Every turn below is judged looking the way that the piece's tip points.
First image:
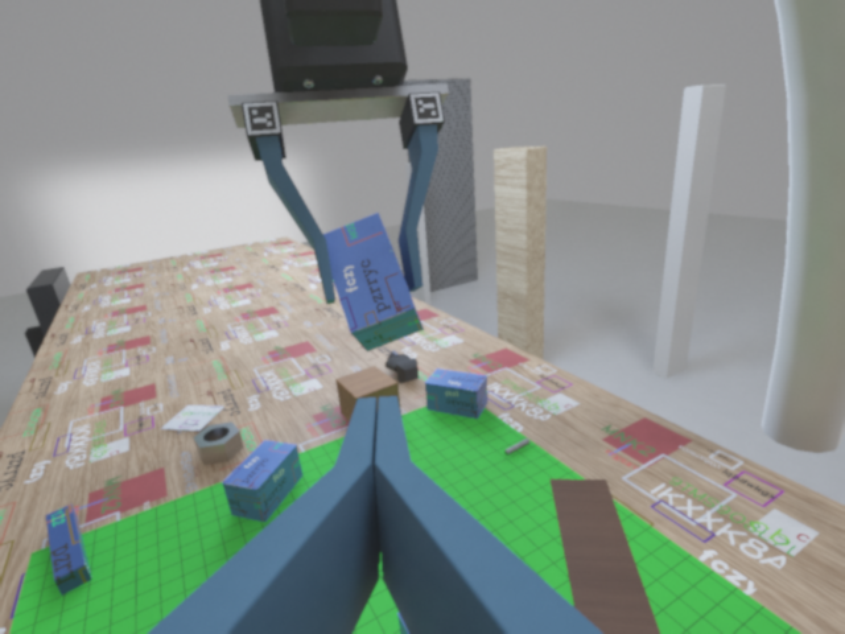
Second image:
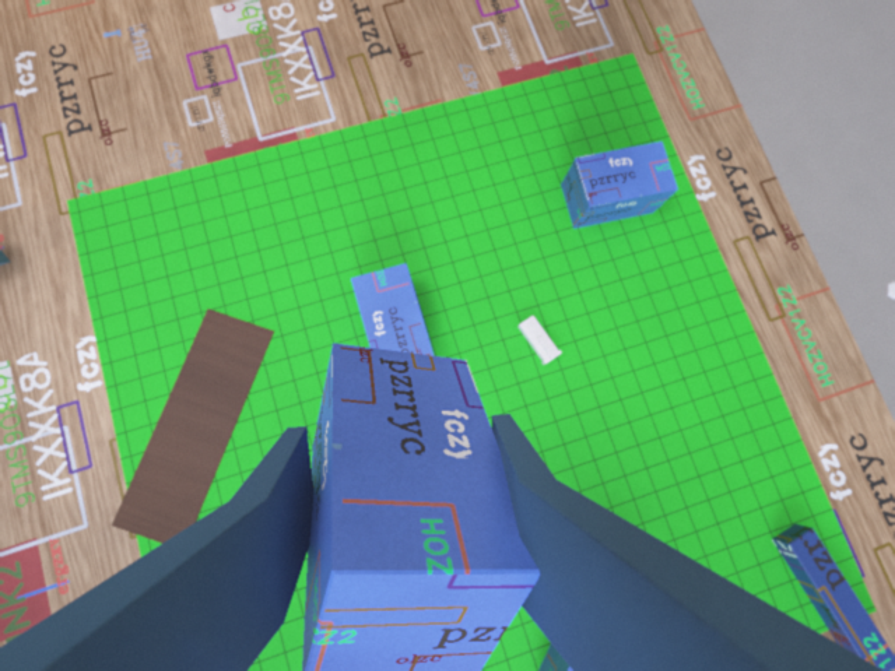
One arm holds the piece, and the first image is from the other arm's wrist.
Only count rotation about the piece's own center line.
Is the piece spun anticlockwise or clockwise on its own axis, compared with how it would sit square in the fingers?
clockwise
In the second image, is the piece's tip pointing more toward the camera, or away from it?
away
